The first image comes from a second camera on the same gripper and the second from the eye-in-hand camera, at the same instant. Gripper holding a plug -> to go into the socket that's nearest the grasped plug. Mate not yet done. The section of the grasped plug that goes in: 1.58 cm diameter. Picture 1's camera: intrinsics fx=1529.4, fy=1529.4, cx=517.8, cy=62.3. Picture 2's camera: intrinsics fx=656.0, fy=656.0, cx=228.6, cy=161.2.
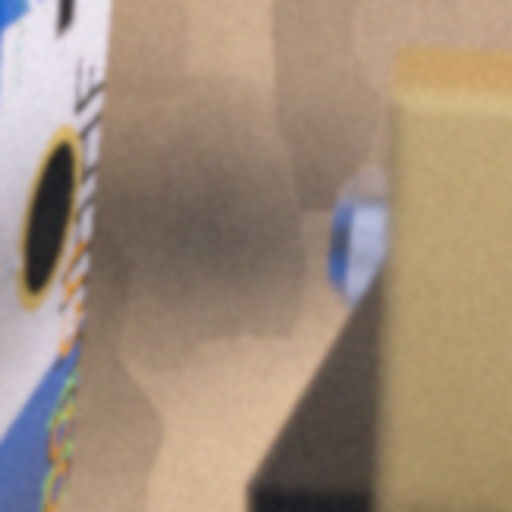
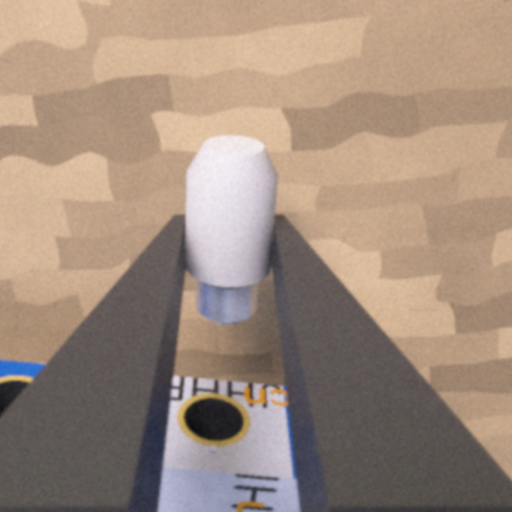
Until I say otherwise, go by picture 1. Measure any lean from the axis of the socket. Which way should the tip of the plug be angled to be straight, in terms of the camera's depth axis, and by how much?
Toward the camera, 2°
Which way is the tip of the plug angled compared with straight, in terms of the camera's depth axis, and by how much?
Away from the camera, 2°
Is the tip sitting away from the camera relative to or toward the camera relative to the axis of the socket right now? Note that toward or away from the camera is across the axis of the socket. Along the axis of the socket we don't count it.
away
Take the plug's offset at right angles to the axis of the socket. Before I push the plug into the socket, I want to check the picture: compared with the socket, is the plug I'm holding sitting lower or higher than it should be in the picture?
higher
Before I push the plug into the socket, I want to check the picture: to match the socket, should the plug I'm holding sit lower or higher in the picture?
lower
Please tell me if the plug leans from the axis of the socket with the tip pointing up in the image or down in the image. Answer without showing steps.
down
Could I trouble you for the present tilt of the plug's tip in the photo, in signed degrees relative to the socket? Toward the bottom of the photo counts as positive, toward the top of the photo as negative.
+3°
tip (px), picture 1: x=336, y=237
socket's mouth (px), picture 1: x=50, y=217
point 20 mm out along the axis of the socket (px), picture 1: x=245, y=249
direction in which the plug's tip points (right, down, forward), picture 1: [-0.99, -0.11, 0.01]
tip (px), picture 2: x=225, y=312
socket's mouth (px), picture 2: x=213, y=418
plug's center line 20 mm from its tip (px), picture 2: x=229, y=242
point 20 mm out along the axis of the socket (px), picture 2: x=221, y=355
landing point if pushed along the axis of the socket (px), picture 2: x=214, y=402
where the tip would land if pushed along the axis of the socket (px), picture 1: x=69, y=193
